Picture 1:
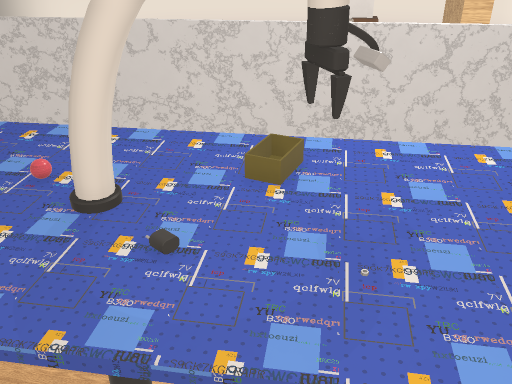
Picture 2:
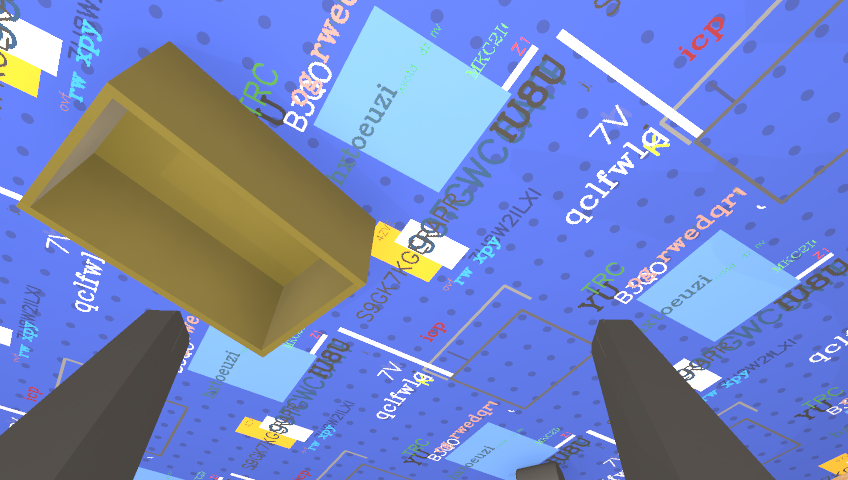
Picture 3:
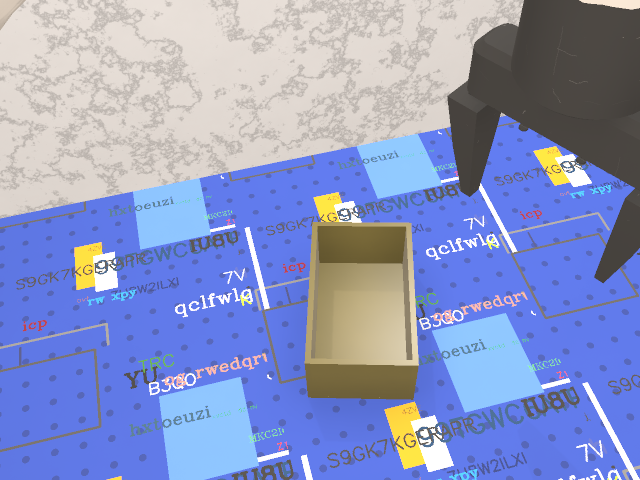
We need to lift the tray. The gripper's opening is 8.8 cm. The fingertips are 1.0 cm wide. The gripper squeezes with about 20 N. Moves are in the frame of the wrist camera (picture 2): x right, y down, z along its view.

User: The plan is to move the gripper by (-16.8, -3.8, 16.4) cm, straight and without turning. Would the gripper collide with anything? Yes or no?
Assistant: Yes
